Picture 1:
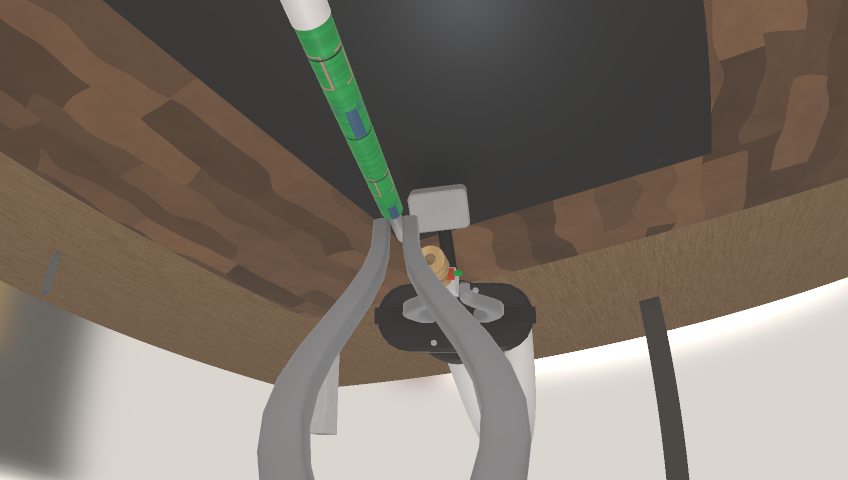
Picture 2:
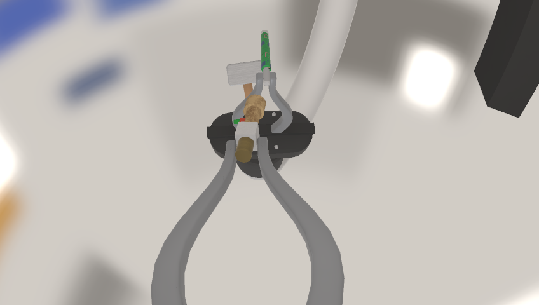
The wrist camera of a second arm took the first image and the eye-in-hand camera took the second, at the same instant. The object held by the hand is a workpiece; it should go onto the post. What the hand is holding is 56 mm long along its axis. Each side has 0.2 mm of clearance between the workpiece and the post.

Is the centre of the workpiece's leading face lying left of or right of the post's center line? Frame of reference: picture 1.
right
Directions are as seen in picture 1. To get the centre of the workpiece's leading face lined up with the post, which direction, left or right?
left
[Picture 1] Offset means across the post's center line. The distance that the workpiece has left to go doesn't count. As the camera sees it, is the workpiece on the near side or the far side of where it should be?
the near side
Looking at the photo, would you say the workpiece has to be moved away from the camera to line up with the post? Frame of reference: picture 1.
Yes
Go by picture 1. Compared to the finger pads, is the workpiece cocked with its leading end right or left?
left
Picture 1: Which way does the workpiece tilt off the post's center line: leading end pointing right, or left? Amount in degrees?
left, 7 deg
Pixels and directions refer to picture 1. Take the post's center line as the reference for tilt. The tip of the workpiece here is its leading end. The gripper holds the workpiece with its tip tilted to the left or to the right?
The tip is tilted to the left.
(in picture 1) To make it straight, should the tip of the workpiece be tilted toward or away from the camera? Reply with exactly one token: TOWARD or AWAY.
TOWARD
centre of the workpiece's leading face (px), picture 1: (429, 259)
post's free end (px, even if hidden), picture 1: (403, 237)
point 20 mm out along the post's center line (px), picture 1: (410, 254)
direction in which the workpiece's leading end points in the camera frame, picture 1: [-0.25, -0.38, -0.89]
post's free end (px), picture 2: (266, 84)
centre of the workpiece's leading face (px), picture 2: (256, 102)
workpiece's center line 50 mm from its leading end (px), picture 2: (244, 149)
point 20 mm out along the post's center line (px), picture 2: (267, 97)
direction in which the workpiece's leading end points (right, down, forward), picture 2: [0.10, -0.67, 0.73]
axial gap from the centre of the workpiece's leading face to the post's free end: 25 mm
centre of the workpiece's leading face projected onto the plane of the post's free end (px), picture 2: (256, 86)
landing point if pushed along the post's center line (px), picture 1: (423, 239)
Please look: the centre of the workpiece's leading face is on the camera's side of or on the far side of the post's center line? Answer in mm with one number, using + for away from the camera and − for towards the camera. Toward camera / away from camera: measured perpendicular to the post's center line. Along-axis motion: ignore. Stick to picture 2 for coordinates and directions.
2
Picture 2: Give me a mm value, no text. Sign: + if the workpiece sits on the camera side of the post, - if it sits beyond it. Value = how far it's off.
-2
